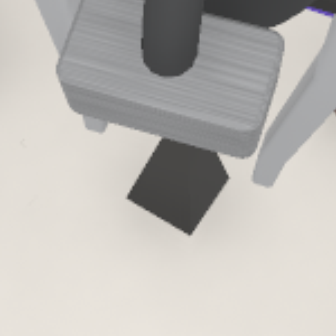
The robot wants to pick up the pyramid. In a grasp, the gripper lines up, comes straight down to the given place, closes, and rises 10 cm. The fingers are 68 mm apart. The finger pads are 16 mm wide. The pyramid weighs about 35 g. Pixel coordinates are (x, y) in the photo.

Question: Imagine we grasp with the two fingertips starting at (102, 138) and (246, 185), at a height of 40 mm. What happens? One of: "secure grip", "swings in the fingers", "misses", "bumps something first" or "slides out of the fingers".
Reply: secure grip
